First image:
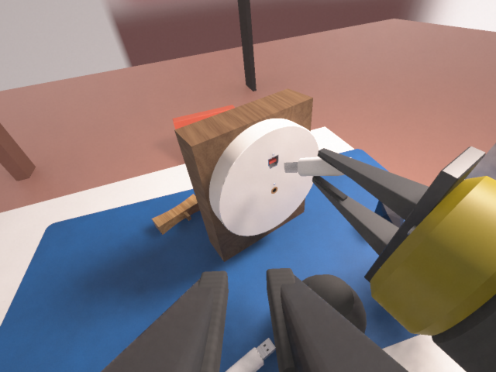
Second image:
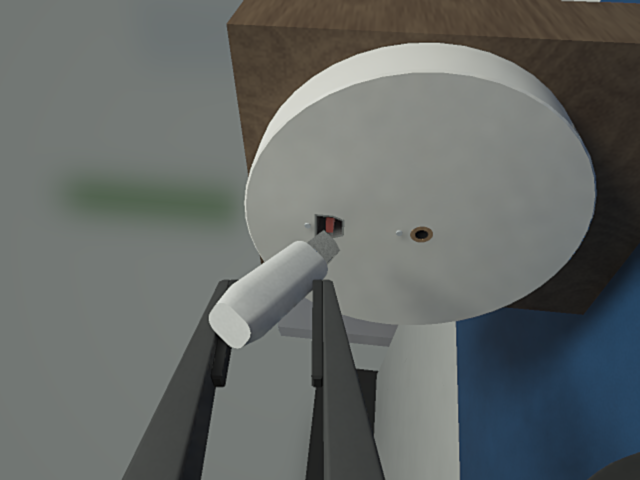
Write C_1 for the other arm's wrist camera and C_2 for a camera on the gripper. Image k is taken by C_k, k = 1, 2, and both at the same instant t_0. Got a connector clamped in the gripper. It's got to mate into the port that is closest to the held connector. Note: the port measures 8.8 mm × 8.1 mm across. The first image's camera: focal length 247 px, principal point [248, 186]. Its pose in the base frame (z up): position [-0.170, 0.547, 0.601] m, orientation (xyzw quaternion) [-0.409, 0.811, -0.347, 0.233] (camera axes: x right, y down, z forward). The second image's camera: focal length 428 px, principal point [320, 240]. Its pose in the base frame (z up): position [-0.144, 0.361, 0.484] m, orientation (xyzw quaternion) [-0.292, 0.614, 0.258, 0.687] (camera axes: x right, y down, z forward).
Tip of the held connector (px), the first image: [287, 167]
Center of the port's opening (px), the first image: [273, 162]
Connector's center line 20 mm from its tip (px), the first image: [312, 166]
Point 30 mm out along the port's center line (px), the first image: [301, 181]
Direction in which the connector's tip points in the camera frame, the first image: [-0.74, -0.02, 0.67]
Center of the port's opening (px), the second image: [329, 226]
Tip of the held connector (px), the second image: [326, 247]
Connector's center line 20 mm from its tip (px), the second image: [291, 275]
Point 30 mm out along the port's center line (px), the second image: [318, 304]
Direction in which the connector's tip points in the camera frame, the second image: [0.45, -0.34, 0.82]
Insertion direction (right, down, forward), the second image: [0.11, -0.71, 0.69]
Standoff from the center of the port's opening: 11.9 mm
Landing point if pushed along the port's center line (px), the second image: [330, 219]
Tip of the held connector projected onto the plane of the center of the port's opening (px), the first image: [276, 160]
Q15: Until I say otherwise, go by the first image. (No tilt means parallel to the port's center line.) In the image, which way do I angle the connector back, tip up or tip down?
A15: Tip up
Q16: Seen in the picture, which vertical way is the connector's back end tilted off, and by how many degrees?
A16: Up, 30°
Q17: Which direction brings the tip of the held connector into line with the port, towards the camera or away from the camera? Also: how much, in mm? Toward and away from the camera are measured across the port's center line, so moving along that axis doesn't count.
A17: 2.2 mm towards
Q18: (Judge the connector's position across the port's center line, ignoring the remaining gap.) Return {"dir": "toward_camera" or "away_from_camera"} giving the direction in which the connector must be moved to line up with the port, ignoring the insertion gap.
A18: {"dir": "toward_camera"}
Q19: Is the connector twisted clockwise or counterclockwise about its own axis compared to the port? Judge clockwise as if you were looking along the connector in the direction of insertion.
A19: Clockwise
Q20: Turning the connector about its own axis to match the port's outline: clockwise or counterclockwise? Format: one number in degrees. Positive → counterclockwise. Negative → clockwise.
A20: 29
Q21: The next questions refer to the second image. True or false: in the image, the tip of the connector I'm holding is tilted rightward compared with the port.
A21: True
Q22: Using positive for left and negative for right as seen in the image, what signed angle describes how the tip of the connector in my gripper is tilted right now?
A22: -23°
